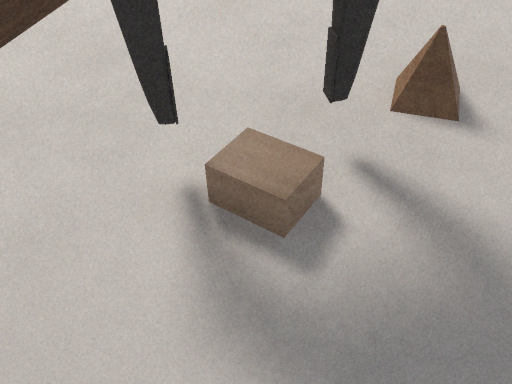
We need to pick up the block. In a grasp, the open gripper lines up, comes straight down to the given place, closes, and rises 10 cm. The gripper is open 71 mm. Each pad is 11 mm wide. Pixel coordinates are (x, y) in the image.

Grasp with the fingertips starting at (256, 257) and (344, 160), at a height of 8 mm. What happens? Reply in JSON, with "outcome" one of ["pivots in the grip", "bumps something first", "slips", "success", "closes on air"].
{"outcome": "success"}
